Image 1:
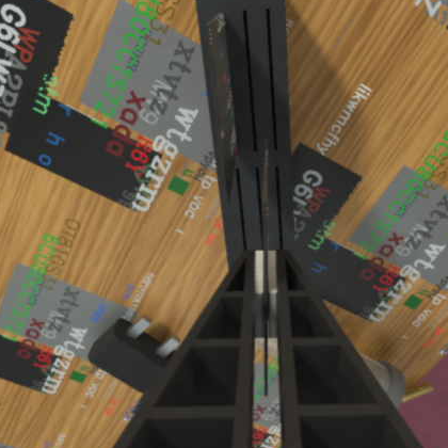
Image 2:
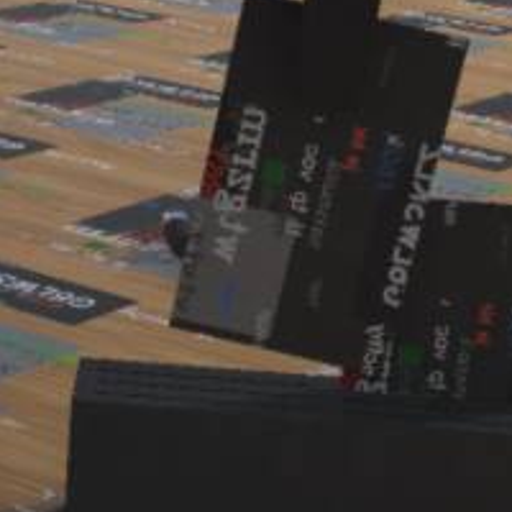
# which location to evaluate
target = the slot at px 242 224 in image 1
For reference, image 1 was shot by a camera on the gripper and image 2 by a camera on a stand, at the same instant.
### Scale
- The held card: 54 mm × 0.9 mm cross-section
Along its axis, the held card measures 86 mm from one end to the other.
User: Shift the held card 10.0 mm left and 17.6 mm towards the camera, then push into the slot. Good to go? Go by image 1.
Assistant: No. That move goes the wrong way. Swing the held card's back end 8° away from the camera, pivoting on its leading end. Turn it 3° counterclockwise, as seen from its back end. Move the held card 10.0 mm left and 17.6 mm away from the camera. Then slide it straight in.
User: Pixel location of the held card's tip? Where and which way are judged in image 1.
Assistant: [266, 202]
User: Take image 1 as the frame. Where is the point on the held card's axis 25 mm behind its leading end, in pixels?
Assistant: [266, 222]
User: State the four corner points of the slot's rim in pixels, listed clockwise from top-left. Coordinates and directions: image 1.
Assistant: [235, 170], [239, 170], [249, 272], [246, 272]
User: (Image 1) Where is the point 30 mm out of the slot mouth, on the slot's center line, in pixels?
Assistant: [240, 259]
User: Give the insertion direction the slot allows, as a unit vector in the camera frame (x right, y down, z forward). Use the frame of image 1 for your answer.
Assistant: [-0.03, -0.47, 0.88]
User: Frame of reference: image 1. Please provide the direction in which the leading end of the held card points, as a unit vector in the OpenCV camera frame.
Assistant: [-0.02, -0.34, 0.94]
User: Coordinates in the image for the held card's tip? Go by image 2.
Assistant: [274, 351]
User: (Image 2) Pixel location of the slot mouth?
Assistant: [204, 377]
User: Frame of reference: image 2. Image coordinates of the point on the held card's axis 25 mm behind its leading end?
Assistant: [297, 256]
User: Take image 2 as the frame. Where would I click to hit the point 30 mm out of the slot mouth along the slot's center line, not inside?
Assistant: [214, 265]
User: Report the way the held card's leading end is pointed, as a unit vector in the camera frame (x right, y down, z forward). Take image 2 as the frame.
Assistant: [-0.20, 0.93, 0.32]
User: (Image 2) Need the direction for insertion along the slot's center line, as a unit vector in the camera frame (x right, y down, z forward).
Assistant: [-0.06, 0.94, 0.32]
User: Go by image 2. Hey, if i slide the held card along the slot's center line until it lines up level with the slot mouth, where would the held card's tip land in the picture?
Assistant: [269, 398]
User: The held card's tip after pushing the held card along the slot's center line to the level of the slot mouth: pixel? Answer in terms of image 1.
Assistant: [266, 190]
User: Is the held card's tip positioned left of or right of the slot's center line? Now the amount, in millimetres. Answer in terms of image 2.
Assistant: 16.8 mm right
